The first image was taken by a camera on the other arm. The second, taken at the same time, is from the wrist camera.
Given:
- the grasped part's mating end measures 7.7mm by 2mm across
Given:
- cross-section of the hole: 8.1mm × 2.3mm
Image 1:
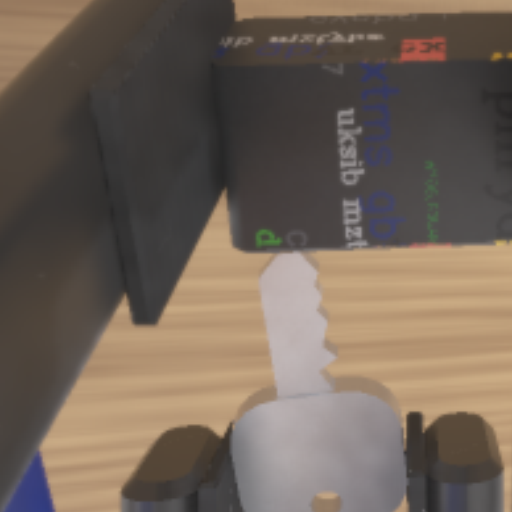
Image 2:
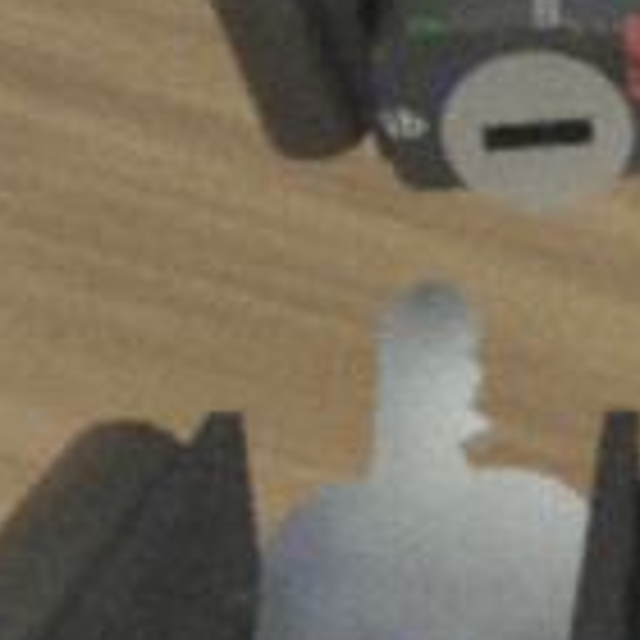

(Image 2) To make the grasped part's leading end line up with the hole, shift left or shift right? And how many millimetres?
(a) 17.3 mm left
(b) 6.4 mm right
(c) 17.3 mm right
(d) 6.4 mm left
b
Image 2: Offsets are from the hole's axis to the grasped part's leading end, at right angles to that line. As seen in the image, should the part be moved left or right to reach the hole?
Right
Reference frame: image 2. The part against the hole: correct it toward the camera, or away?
toward the camera
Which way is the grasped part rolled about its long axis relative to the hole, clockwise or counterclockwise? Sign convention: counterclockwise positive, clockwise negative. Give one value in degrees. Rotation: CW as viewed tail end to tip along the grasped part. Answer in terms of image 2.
-3
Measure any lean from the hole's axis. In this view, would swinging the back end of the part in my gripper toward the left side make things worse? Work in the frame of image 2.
No
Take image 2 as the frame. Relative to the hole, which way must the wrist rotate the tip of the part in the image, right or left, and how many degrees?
Right, 3 degrees
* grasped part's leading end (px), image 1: (289, 248)
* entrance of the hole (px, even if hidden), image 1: (347, 213)
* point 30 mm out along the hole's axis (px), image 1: (363, 438)
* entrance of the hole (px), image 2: (537, 134)
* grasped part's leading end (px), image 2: (436, 292)
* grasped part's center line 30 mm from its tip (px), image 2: (432, 609)
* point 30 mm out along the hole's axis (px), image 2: (525, 425)
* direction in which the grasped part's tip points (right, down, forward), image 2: [-0.06, -0.74, 0.67]
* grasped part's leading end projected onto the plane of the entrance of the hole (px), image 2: (443, 219)
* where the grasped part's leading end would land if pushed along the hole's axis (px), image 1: (283, 184)
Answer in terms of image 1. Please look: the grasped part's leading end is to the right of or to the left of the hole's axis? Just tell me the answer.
left
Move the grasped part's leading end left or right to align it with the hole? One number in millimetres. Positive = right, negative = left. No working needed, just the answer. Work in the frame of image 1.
6.7
